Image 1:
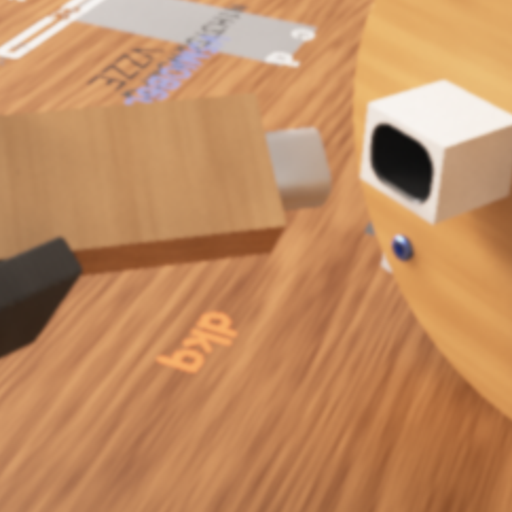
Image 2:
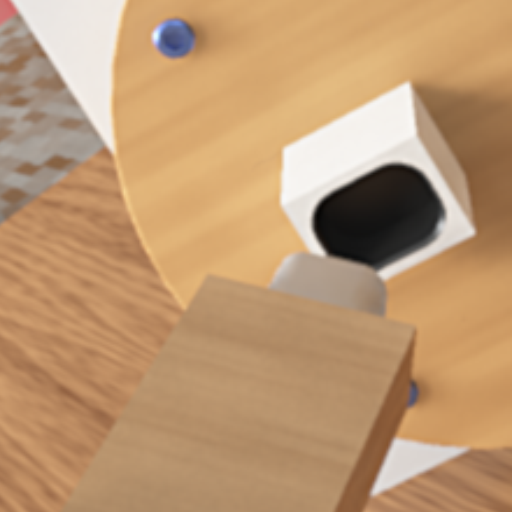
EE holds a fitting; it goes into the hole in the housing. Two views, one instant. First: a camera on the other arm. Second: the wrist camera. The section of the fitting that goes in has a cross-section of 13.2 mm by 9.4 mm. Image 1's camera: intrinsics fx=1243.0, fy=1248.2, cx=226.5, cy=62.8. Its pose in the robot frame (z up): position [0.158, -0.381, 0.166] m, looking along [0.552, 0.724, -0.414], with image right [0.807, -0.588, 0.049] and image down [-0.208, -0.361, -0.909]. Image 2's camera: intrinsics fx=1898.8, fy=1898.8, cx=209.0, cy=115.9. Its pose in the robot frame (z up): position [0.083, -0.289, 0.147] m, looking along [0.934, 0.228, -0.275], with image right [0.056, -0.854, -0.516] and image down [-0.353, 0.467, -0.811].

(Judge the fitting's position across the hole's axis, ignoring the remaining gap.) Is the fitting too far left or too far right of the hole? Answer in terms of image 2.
left
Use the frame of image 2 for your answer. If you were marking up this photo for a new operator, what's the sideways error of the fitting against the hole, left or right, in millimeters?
Left, 5.6 mm
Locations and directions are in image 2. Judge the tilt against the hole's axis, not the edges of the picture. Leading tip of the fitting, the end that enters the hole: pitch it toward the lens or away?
Away
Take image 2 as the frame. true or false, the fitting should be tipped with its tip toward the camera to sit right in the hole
false
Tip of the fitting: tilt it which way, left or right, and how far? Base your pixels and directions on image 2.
18° to the left
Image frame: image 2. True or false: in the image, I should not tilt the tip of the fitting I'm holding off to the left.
False
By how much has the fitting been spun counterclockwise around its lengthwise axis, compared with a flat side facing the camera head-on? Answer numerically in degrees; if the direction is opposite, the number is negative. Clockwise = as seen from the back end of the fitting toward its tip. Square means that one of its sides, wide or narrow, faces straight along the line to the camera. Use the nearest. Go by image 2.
18
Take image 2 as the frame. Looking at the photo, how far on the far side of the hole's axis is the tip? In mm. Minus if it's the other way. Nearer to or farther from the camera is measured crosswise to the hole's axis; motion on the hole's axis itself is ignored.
2.8
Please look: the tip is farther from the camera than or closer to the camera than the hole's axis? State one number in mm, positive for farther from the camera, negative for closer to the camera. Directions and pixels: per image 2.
2.8
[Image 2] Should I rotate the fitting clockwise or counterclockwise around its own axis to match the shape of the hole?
Counterclockwise
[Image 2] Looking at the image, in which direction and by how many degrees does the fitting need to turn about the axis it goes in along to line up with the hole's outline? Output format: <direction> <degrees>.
counterclockwise 35
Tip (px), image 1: (319, 167)
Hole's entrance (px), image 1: (400, 163)
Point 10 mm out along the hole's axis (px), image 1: (358, 177)
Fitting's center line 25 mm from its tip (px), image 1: (179, 181)
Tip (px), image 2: (334, 288)
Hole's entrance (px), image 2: (378, 219)
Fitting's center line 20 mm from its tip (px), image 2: (280, 393)
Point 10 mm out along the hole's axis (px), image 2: (380, 253)
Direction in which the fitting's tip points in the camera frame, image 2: [0.35, -0.51, 0.79]
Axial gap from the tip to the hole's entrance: 13.5 mm
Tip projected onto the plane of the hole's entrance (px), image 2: (333, 241)
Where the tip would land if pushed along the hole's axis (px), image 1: (376, 147)
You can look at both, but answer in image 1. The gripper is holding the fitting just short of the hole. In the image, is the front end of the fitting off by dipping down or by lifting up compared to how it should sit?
down
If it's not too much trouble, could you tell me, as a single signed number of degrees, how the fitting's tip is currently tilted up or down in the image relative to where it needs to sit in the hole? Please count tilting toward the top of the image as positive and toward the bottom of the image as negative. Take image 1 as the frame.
-12°
